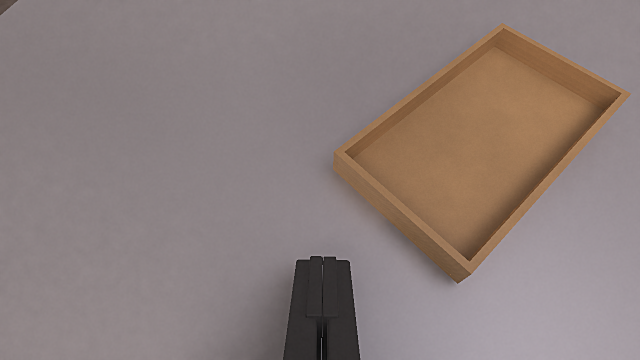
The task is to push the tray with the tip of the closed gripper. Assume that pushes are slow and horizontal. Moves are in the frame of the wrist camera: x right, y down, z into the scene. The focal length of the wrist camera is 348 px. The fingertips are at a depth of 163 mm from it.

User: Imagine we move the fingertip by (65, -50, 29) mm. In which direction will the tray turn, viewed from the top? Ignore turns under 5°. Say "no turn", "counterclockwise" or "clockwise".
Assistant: no turn

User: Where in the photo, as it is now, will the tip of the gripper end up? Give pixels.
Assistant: (441, 170)

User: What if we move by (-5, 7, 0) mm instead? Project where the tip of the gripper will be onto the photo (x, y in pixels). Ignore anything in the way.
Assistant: (312, 292)

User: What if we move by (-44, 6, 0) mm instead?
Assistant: (229, 290)
